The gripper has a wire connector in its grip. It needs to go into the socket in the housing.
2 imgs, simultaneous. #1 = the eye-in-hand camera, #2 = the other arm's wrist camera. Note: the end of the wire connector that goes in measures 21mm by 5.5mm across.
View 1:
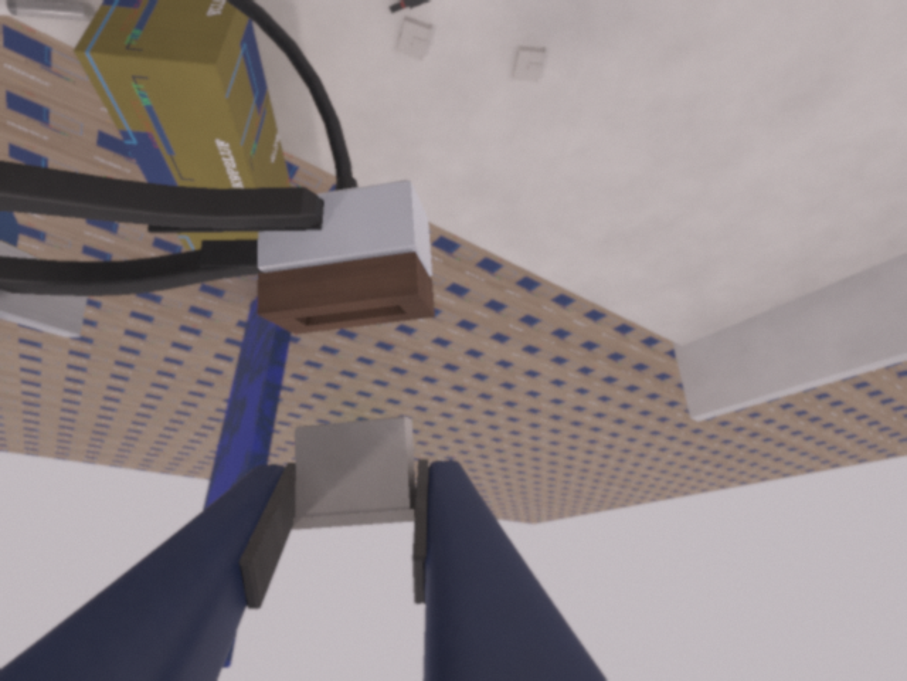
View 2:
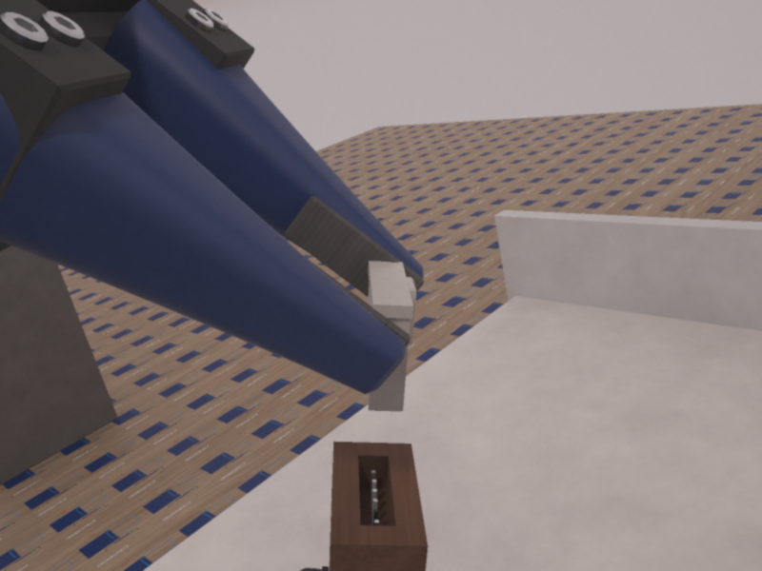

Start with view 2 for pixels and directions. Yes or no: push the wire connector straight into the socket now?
Yes. It's lined up and straight, so slide it straight in.

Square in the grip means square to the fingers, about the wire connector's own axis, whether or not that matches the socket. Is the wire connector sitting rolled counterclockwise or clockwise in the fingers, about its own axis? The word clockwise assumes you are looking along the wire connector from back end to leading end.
Counterclockwise

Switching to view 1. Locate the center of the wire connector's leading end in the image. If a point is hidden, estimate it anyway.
(354, 422)

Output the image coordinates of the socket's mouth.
(350, 316)

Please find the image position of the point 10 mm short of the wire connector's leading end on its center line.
(355, 477)

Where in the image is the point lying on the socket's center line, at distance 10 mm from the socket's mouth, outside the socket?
(352, 365)

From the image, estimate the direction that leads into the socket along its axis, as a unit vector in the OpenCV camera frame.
[-0.08, -0.97, 0.24]

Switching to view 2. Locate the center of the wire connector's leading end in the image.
(382, 382)

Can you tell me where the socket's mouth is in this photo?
(375, 487)

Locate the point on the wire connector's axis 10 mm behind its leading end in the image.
(386, 327)

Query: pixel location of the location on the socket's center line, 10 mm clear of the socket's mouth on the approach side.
(378, 438)

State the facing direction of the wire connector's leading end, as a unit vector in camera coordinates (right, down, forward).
[-0.06, 0.95, 0.31]

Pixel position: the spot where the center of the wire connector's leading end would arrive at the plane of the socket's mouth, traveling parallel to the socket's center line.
(375, 487)

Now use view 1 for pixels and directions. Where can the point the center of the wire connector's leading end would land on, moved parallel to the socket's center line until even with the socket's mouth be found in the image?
(350, 316)

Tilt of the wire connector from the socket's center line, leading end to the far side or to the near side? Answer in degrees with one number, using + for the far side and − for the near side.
0
